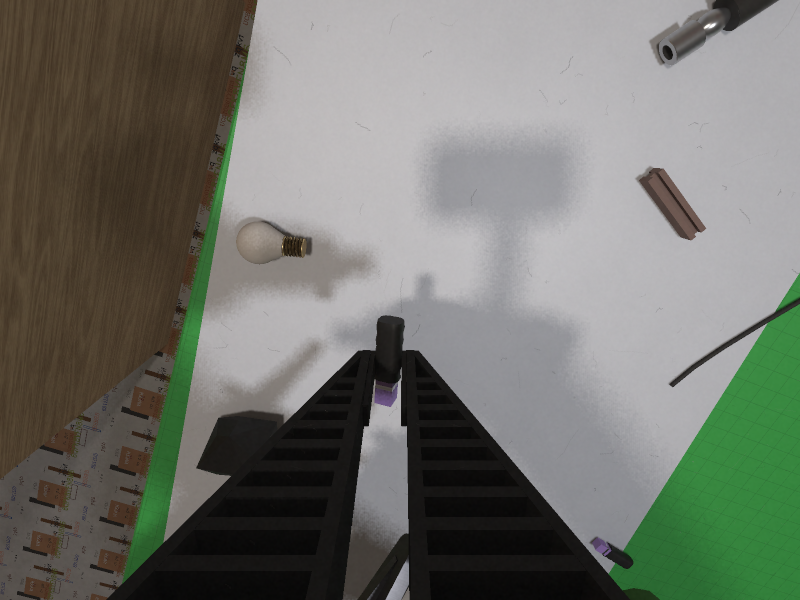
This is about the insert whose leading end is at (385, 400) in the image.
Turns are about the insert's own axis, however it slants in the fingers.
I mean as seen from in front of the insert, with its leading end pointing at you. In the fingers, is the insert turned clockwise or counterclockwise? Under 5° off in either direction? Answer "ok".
counterclockwise
